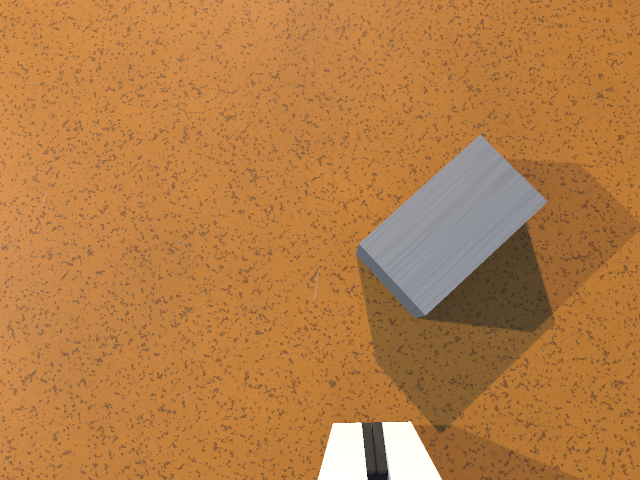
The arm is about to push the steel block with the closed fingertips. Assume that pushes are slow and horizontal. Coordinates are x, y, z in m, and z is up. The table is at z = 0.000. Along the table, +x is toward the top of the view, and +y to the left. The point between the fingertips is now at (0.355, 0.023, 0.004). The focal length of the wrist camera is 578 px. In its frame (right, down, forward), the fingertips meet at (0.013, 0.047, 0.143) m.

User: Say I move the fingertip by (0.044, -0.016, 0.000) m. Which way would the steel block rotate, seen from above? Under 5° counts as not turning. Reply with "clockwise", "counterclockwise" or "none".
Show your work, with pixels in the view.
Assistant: The push goes from (371, 429) to (431, 253).
In the view, it goes mostly up.
The center of mass is at (446, 229). Projected to the push's height, it's at (443, 232).
The push's line passes through the center of mass.
Pushing up, through the center of mass, slides it with almost no turn.
Answer: none
